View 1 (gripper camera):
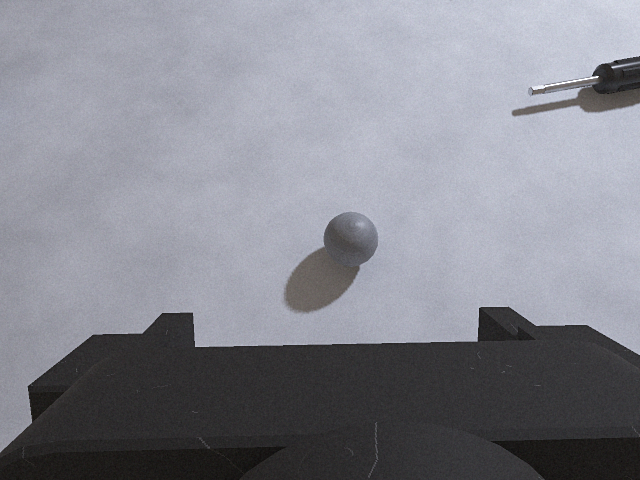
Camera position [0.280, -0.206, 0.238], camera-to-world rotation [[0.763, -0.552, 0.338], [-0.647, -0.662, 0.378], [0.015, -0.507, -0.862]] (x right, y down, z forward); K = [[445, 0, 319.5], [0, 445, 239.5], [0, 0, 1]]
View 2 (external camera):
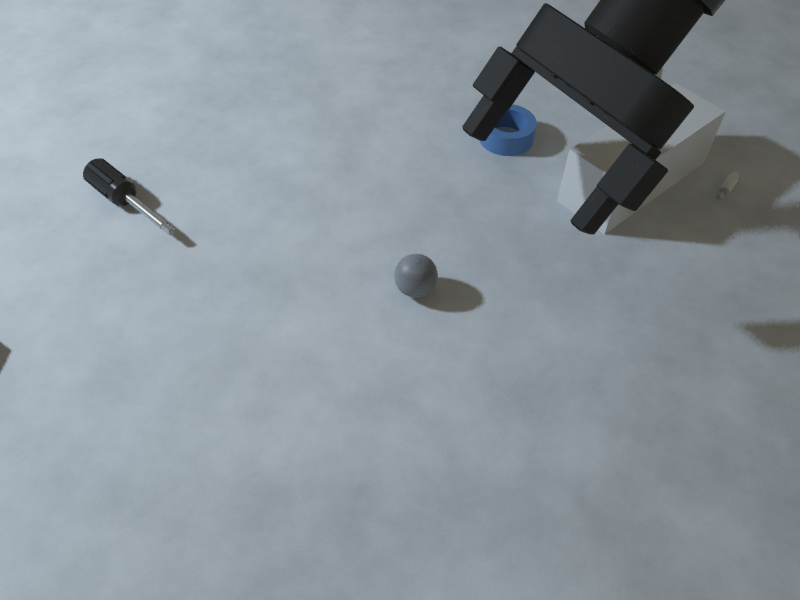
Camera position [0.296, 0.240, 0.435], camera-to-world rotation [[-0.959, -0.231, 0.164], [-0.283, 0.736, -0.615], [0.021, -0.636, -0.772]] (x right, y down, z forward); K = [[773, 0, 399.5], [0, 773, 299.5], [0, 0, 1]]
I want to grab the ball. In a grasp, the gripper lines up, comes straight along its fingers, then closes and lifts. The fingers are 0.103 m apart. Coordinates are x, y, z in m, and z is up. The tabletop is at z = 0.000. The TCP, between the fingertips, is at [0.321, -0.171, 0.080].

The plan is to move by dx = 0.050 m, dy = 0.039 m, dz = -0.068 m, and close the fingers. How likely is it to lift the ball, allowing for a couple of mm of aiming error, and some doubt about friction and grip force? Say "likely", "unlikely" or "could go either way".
could go either way

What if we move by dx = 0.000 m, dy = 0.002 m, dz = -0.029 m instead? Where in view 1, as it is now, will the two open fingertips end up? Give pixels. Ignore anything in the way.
[208, 354] and [450, 349]

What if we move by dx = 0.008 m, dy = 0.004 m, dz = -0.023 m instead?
[219, 335] and [464, 330]
